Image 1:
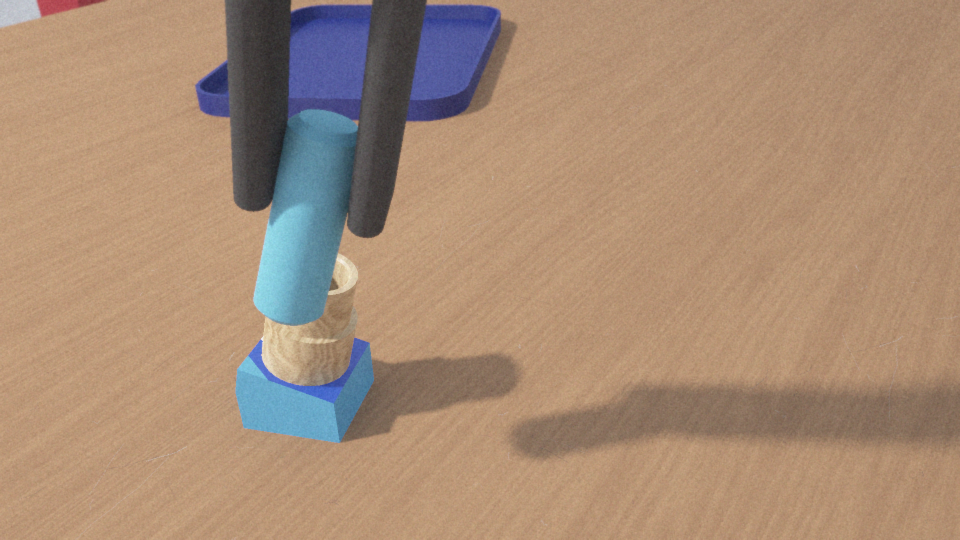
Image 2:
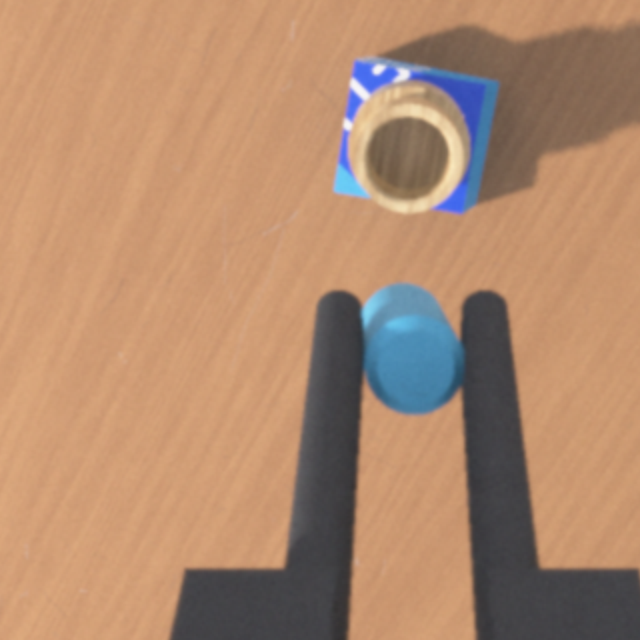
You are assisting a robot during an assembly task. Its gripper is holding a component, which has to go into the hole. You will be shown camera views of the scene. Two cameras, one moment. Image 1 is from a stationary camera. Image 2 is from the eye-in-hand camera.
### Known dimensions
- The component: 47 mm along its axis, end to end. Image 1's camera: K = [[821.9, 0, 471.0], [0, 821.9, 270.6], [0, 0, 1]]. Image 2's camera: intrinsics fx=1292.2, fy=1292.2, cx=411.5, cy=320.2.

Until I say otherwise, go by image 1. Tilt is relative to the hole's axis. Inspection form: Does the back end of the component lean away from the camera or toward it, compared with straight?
The back end leans 6° away from the camera.

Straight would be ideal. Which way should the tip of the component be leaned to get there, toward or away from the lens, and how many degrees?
Away from the lens, 6°

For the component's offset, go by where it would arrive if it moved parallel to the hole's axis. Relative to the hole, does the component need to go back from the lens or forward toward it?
Back from the lens, 29.6 mm.

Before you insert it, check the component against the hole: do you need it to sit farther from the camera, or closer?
Farther

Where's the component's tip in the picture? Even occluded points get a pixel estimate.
(287, 310)

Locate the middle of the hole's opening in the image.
(318, 270)

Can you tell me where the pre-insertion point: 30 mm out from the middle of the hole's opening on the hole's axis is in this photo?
(333, 173)

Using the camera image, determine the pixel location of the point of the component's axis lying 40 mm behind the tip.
(322, 151)

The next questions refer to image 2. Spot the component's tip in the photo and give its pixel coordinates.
(402, 323)

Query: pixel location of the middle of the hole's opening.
(408, 159)

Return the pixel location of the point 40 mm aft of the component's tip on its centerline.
(413, 360)

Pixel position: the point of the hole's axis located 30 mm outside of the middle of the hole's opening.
(408, 184)

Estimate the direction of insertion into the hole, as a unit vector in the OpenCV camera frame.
[0.00, -0.27, 0.96]

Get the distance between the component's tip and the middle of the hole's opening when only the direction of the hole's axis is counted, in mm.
9.2 mm

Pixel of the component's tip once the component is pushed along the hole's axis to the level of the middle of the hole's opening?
(402, 310)

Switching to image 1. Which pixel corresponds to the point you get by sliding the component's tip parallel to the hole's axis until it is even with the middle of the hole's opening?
(284, 340)

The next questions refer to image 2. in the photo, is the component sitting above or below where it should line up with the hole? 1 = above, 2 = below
2
